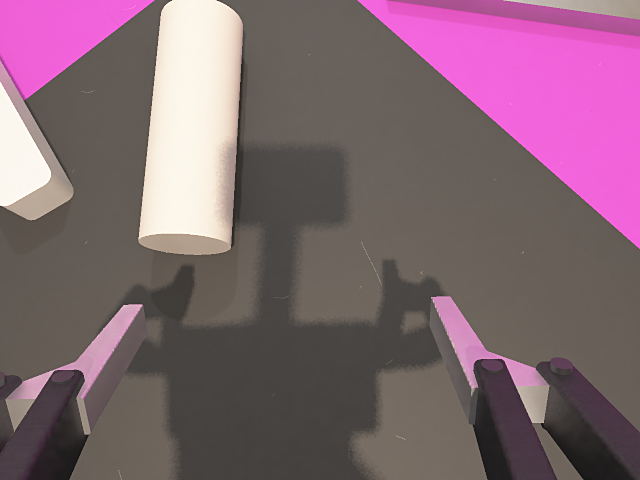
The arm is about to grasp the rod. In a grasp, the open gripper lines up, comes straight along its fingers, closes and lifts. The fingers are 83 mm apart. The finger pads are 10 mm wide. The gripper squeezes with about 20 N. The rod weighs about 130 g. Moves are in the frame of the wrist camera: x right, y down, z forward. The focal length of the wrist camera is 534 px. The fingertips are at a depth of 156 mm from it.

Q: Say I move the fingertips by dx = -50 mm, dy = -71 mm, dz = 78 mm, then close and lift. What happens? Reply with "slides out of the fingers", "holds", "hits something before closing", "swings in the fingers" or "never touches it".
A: slides out of the fingers
